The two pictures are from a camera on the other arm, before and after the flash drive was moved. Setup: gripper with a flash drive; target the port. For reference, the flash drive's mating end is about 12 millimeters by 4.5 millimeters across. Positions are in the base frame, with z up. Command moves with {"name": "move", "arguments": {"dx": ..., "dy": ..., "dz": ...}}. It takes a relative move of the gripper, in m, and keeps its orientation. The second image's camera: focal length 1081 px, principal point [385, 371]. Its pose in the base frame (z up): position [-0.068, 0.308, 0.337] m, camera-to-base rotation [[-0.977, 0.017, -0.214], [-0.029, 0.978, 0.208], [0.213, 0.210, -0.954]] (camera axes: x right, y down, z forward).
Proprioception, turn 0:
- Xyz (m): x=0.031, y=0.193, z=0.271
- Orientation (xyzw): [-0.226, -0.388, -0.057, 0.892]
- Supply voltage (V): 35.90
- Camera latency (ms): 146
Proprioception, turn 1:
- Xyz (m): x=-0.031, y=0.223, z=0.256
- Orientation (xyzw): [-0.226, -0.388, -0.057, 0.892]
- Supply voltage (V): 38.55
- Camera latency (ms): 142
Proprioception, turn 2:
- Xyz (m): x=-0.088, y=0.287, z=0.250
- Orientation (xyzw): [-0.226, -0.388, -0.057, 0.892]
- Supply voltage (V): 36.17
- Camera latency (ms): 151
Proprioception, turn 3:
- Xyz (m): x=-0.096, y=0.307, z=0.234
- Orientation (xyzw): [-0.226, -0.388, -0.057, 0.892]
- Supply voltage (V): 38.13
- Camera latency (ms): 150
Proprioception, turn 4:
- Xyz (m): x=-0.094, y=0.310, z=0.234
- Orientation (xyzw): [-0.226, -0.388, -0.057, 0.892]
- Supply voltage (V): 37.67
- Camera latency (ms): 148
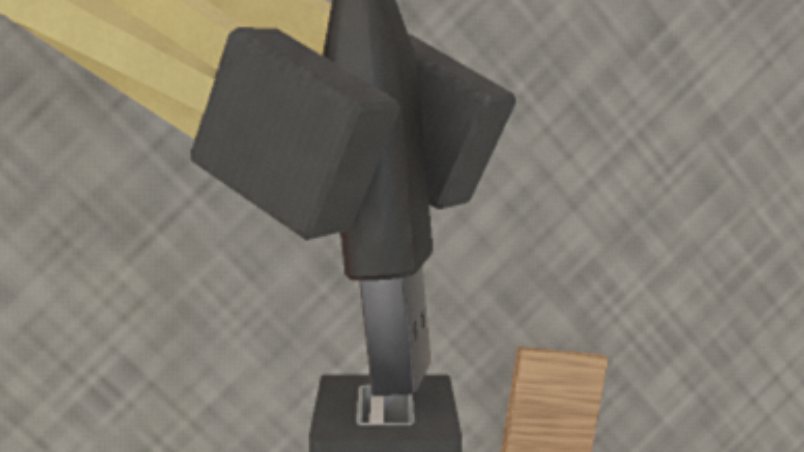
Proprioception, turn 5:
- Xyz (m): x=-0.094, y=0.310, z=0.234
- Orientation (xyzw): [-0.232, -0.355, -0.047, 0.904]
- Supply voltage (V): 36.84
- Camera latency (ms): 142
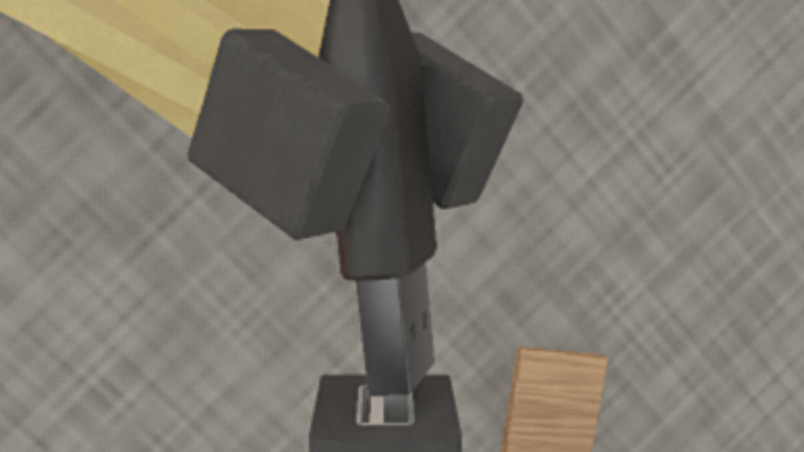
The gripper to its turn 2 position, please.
{"name": "move", "arguments": {"dx": 0.006, "dy": -0.023, "dz": 0.016}}
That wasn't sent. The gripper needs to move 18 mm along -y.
{"name": "move", "arguments": {"dx": 0.000, "dy": -0.018, "dz": 0.000}}
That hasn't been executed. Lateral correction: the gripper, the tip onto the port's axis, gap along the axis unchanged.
{"name": "move", "arguments": {"dx": 0.002, "dy": 0.000, "dz": 0.000}}
